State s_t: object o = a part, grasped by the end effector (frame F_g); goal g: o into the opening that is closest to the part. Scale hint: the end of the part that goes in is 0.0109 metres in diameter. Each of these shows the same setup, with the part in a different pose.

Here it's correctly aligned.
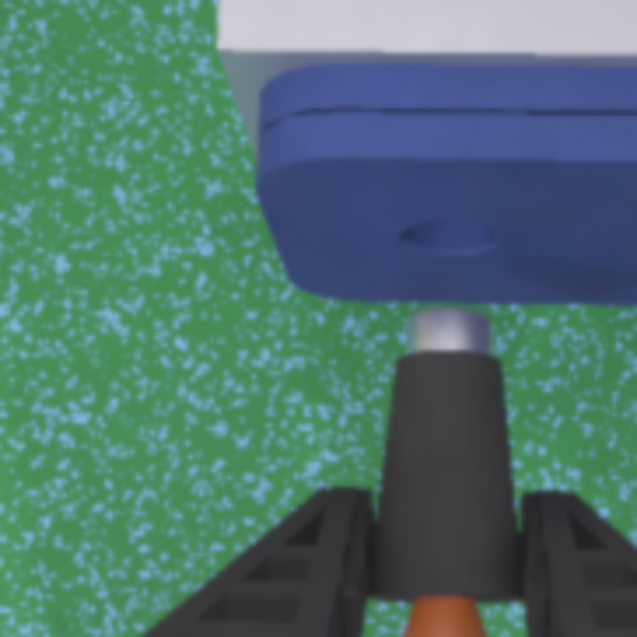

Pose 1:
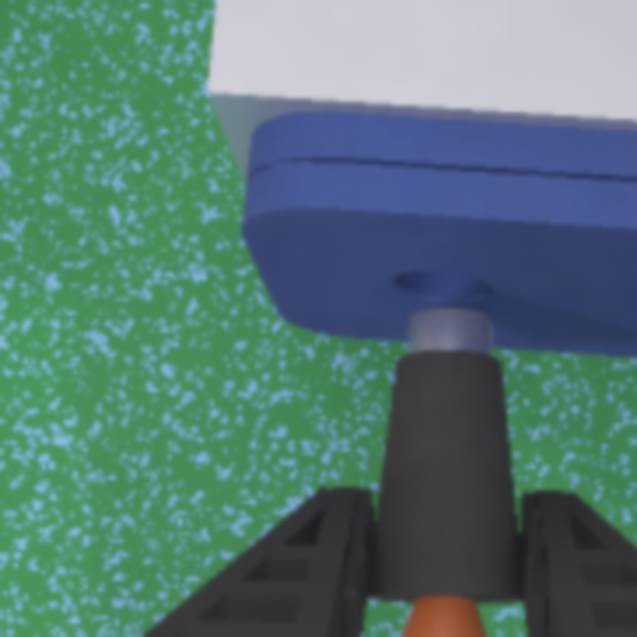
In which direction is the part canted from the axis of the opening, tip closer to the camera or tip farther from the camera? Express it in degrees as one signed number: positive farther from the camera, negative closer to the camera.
0

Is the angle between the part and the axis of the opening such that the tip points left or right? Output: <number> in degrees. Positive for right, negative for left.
-3
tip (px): (449, 319)
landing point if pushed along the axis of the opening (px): (451, 292)

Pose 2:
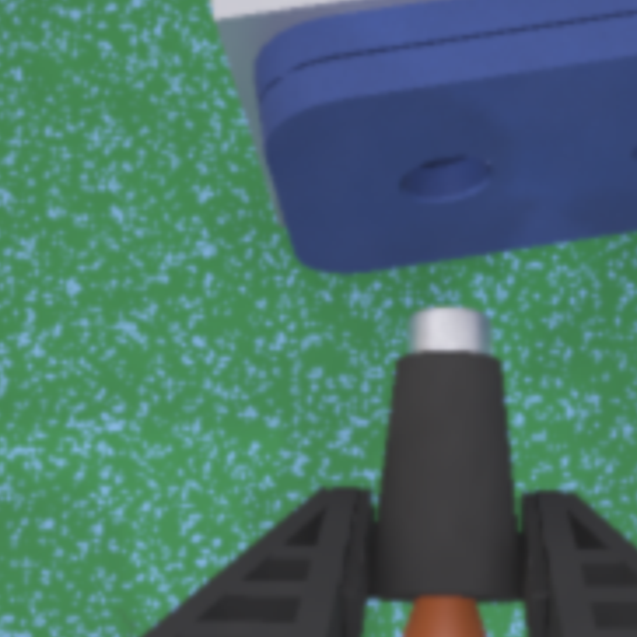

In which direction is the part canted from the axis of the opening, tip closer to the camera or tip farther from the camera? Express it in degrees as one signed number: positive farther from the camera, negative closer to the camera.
-3

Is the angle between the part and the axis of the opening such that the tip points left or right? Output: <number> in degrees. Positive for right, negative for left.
10
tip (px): (449, 319)
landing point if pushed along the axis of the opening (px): (422, 159)

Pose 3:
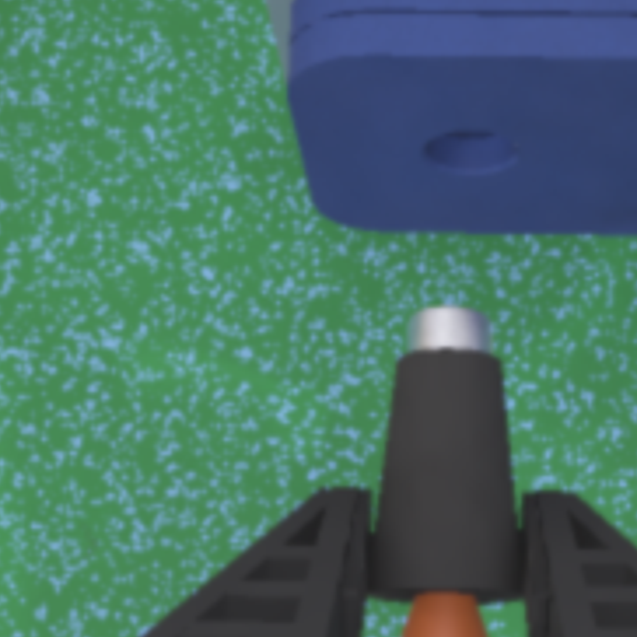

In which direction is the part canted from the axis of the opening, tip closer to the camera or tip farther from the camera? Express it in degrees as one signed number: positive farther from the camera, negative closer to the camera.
0

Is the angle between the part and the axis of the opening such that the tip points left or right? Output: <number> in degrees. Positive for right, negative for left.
0
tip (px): (449, 320)
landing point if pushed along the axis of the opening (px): (452, 139)
